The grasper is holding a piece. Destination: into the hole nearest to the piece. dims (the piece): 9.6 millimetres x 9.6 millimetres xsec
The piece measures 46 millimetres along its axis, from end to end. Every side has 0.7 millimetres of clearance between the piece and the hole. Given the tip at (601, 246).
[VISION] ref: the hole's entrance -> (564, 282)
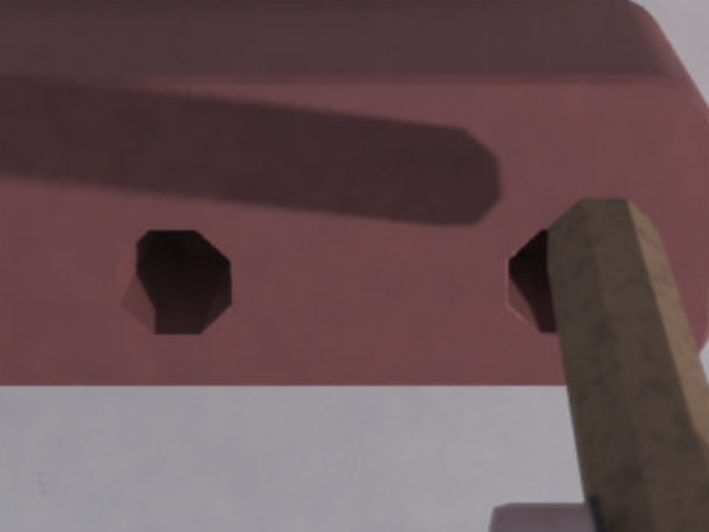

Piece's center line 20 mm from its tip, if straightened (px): (638, 377)
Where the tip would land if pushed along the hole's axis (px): (589, 201)
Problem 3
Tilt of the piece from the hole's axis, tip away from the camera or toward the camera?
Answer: Toward
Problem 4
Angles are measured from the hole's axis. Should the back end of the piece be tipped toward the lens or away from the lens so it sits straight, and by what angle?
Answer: Toward the lens, 4.4°
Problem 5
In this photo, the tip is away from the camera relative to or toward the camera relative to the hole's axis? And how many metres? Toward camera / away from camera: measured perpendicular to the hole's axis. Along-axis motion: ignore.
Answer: Toward, 0.0077 m
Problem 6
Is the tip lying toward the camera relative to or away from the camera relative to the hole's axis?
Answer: Toward
